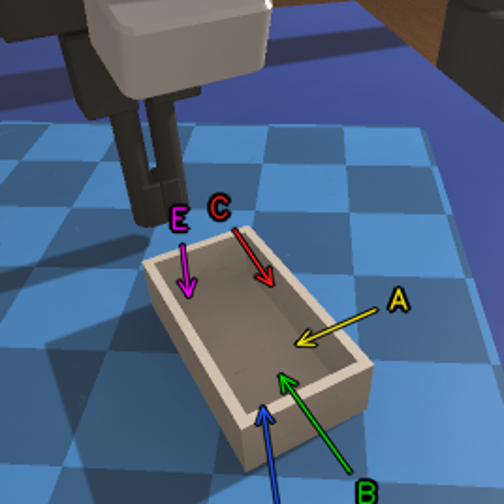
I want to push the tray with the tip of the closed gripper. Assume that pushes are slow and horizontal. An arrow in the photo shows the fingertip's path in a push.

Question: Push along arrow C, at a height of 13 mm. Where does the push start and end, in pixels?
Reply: From (234, 229) to (271, 284)

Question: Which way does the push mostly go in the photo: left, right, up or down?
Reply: down

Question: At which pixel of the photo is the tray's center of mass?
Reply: (247, 336)

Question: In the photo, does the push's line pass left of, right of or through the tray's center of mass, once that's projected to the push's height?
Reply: Right of it

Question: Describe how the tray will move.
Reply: It slides, and turns clockwise by about 10° (seen from above).
